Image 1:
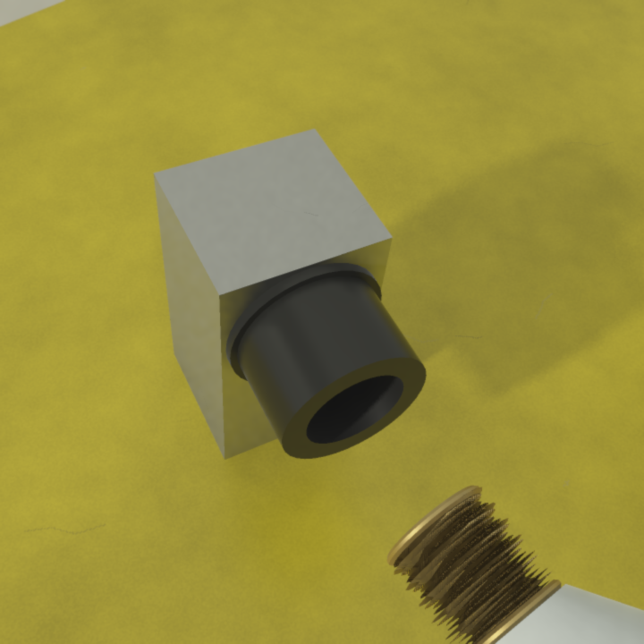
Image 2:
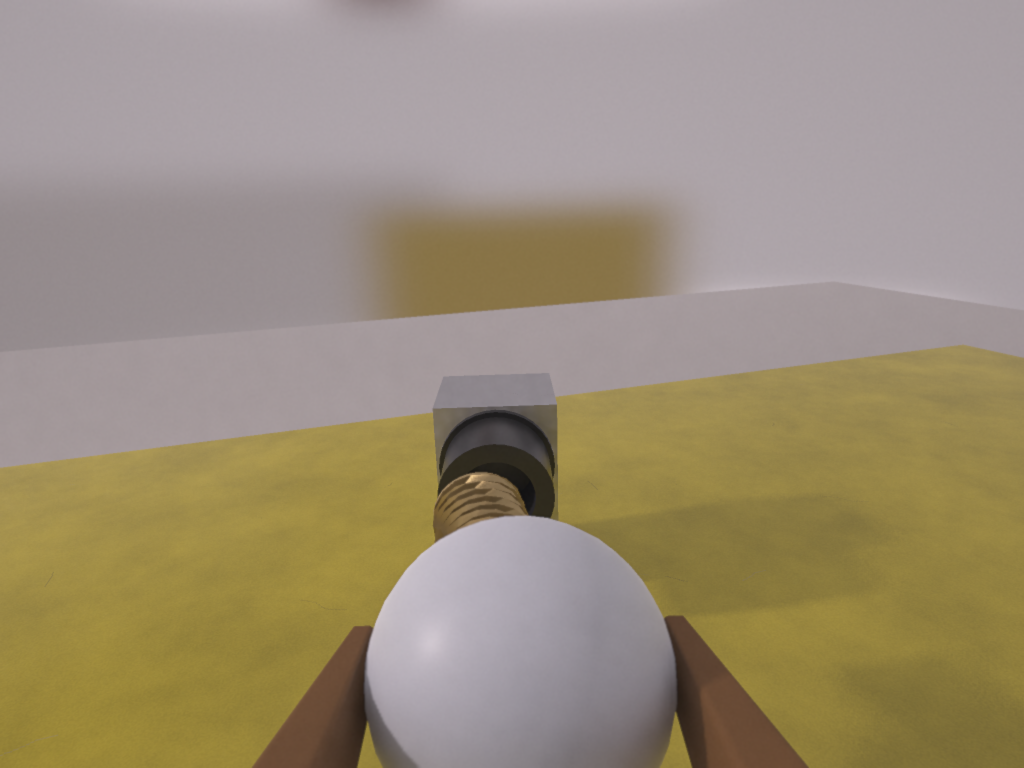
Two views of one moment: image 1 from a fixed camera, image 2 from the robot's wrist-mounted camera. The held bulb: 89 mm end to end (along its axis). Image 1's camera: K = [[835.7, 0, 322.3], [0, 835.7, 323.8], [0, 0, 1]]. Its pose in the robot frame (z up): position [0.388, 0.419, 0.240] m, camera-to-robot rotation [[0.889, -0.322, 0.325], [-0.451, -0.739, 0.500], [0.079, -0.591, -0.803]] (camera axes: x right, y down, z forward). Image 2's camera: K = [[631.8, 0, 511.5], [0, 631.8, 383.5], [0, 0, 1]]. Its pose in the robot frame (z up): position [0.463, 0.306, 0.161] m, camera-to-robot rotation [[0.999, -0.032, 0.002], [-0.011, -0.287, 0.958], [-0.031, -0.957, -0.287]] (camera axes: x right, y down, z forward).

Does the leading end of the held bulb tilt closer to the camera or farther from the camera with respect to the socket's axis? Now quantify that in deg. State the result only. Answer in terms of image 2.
Closer, 2 deg
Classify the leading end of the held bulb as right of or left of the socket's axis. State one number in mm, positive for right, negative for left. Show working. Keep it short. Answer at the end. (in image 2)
Leading end at (477, 510), socket at (496, 499)
Gap along the axis ≈ 37.9 mm
Pushed straight in, it lands at (482, 457)
Its miss has a component of 16.2 px left
Scale that way ≈ 2.92 px/mm
Offset = 16.2 / 2.92 = 5.5 mm
=> -5.5
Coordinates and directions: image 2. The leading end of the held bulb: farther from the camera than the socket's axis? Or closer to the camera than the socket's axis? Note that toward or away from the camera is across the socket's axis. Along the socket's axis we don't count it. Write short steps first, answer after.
Image 2: leading end at (477, 510), socket at (496, 499)
Image 1: leading end at (431, 521), socket at (355, 410)
Let g be the gap along the axis, d the offset away from image 2's camera, and s the offset to the right in image 2
s ≈ -5.6 mm
In image 2 it looks 3.4 mm out along the axis: 0.45 g + 0.89 d + 0.02 s = 3.4
In image 1 it looks 28.1 mm out along the axis: 0.91 g + 0.36 d + 0.18 s = 28.1
Solving: g = 38.0 mm, d = -15.3 mm
=> Closer
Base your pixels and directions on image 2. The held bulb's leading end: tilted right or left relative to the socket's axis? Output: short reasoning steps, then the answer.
Leading end at (477, 510)
50 mm back along its center line: (510, 634)
If it were straight, that would be at (467, 627)
The difference has a component of 43.5 px right
At about 4.83 px/mm, that's 43.5 / 4.83 = 9.0 mm
Its rear end leans asin(9.0 / 50) = 10° that way, so its leading end points left
=> Left
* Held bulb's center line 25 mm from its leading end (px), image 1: (512, 621)
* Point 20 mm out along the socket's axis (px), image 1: (395, 477)
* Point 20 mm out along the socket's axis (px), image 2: (495, 528)
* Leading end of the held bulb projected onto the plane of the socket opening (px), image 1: (347, 382)
